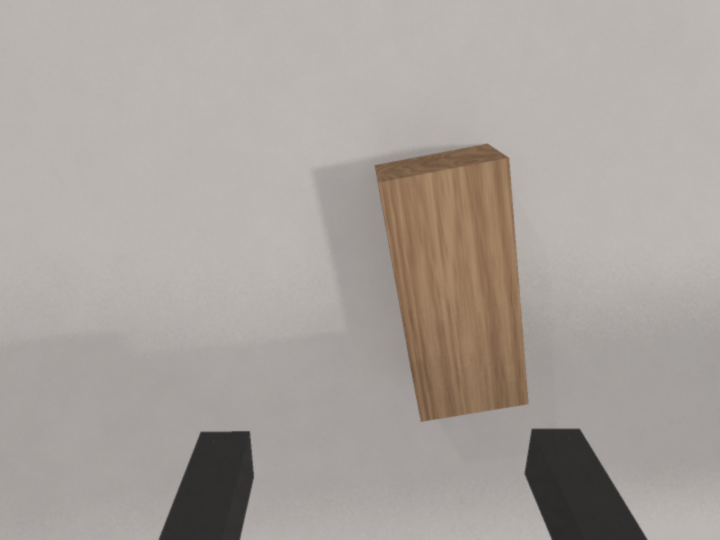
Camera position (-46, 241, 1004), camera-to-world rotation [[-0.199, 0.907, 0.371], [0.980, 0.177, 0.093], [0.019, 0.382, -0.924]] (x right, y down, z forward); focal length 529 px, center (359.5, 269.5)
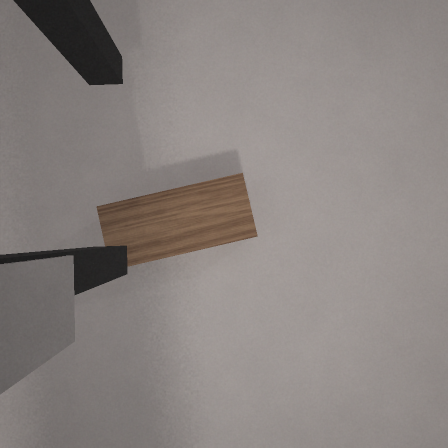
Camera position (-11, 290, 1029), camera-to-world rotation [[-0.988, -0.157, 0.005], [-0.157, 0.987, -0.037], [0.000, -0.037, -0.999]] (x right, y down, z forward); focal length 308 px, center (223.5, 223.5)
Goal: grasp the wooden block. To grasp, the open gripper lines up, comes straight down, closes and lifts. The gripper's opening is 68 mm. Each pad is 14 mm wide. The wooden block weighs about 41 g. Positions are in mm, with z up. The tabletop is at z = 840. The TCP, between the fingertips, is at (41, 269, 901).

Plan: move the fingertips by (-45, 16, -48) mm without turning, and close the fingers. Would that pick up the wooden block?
Yes

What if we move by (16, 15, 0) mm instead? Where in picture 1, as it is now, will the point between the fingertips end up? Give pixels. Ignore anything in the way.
(434, 508)

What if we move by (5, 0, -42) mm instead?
(377, 372)

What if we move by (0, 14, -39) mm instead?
(424, 373)

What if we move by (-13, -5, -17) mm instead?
(378, 369)

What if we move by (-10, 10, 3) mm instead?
(442, 434)

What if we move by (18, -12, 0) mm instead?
(330, 500)

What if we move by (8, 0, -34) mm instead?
(377, 395)
